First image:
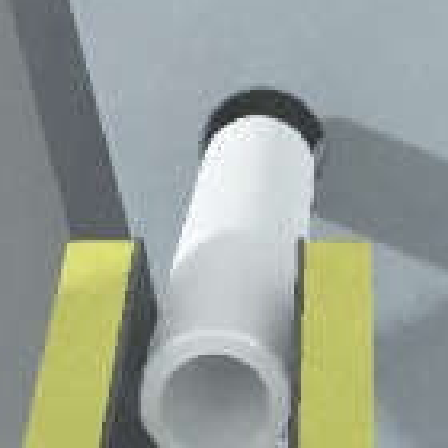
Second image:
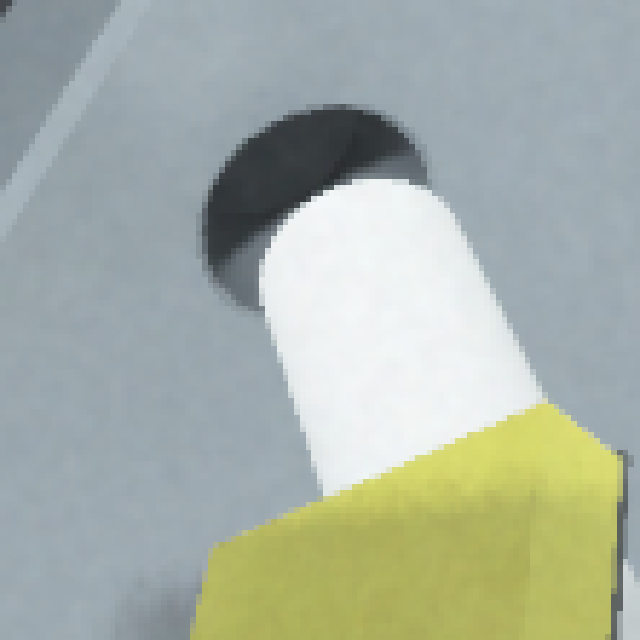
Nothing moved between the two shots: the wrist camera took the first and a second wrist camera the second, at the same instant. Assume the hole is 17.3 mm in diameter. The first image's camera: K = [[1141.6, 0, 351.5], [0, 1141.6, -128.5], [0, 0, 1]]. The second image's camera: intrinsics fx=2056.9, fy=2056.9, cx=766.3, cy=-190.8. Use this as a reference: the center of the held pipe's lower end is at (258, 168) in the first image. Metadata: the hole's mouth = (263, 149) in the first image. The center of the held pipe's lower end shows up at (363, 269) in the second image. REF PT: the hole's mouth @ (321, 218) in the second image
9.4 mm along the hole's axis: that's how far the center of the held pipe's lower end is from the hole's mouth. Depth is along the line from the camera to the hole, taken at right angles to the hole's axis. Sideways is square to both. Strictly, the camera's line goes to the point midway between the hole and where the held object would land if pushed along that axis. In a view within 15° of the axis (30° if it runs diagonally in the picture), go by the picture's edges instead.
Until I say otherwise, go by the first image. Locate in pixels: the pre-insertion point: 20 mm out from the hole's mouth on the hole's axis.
(251, 201)

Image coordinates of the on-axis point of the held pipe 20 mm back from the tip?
(244, 243)

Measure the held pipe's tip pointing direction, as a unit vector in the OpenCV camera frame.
[0.00, -0.18, 0.98]

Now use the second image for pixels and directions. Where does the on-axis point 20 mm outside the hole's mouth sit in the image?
(404, 347)

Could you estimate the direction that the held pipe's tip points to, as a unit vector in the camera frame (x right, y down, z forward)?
[-0.39, -0.34, 0.86]

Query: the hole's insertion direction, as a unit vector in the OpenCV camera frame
[-0.46, -0.26, 0.85]

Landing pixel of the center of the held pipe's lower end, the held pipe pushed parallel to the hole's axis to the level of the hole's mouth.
(326, 213)

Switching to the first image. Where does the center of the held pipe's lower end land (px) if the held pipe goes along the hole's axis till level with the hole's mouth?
(264, 146)

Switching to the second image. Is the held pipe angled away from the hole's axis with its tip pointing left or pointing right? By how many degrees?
6° right

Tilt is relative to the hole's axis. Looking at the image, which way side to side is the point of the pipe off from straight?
Right

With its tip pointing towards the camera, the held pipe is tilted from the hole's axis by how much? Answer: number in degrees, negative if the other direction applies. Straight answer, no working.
2

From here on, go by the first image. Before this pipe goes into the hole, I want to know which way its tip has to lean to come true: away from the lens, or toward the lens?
Away from the lens

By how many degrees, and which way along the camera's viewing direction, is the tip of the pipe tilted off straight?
6° toward the camera
